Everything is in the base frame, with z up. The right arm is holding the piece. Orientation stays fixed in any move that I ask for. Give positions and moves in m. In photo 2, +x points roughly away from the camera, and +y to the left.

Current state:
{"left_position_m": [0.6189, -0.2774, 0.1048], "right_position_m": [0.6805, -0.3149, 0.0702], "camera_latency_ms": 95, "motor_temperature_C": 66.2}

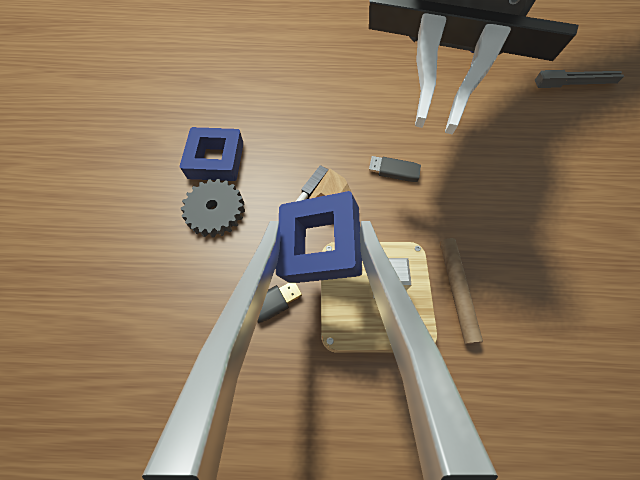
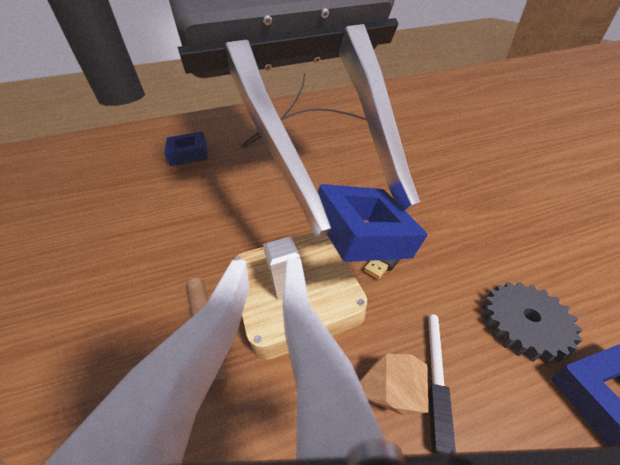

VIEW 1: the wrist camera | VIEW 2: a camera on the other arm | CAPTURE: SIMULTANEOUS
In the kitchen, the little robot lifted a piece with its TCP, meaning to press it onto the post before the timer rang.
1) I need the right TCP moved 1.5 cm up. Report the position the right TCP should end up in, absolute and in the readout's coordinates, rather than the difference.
[0.6805, -0.3149, 0.0852]
